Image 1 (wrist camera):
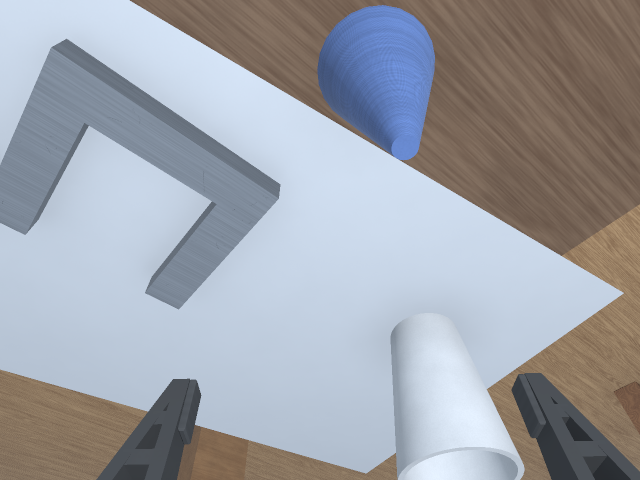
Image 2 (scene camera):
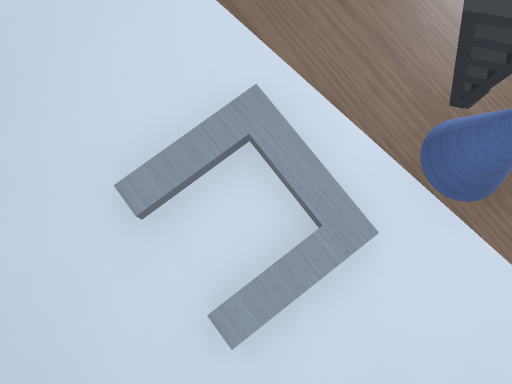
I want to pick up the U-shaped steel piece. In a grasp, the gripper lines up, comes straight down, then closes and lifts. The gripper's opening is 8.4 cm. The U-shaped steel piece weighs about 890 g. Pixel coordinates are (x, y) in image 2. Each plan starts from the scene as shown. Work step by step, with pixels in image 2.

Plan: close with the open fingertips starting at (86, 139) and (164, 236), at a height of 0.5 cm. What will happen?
Way in: clear.
The fingers overlap it by 1.0 cm from their tips.
Width at the pads: 2.4 cm
Once gripped, the pads press on it head-on.
Weight: about 890 g
Center of mass: (258, 200), 7.9 cm horizontally from the middle of where it's gripped
That's more twist than the pads can resist.
Answer: It swings in the fingers, since they grip too far from its center of mass.

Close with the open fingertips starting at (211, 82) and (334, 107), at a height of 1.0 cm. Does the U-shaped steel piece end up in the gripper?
Way in: clear.
The fingers overlap it by 0.6 cm from their tips.
They meet a corner or a slope.
That's too steep for friction to hold.
Answer: No
